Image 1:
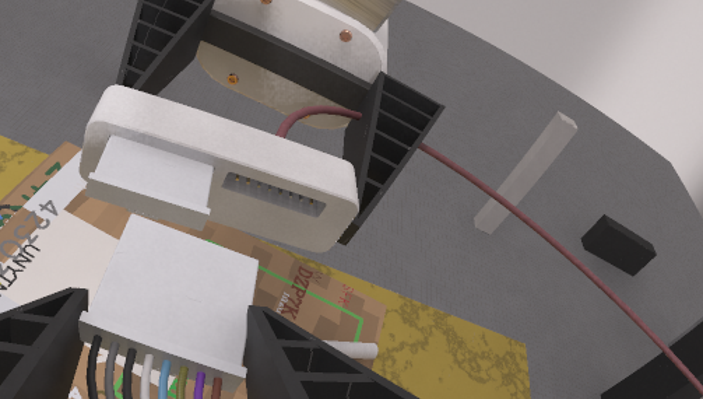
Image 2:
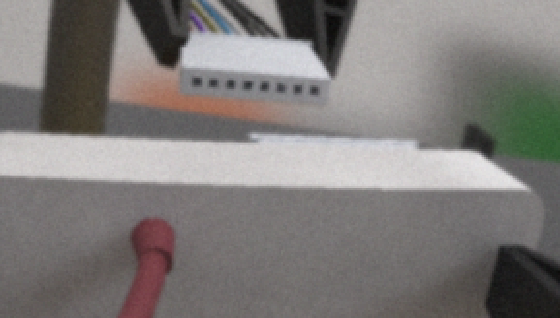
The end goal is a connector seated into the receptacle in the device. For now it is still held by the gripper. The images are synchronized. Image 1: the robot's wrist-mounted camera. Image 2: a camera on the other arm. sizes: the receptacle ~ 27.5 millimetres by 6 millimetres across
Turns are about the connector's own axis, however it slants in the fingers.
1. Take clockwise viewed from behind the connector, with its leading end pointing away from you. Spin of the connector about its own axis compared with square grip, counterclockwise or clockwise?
Clockwise

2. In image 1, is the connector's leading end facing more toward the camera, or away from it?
Away
